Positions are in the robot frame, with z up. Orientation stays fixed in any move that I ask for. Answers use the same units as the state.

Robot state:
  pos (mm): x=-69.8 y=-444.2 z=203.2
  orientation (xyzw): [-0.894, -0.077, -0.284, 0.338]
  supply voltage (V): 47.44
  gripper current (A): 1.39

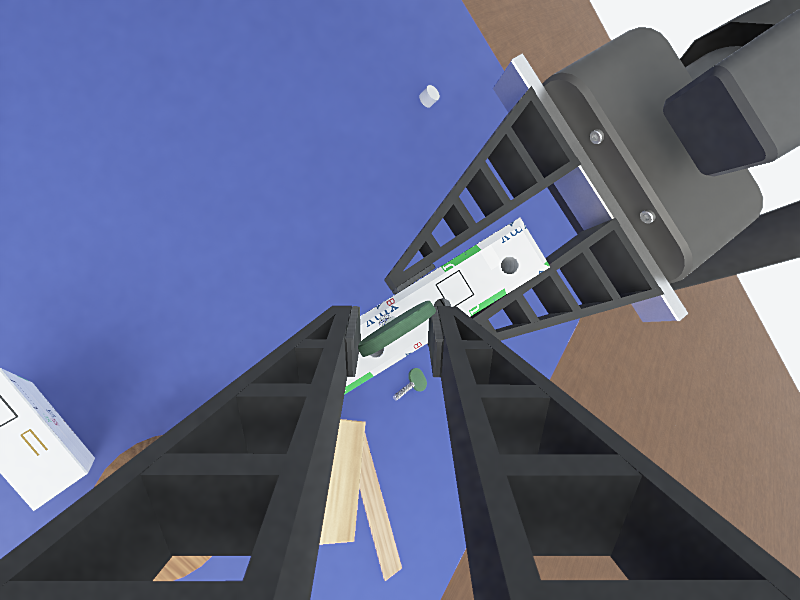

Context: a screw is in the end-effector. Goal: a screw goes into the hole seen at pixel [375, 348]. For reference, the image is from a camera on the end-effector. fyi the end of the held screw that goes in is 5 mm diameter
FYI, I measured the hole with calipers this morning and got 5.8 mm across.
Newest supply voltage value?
47.44 V
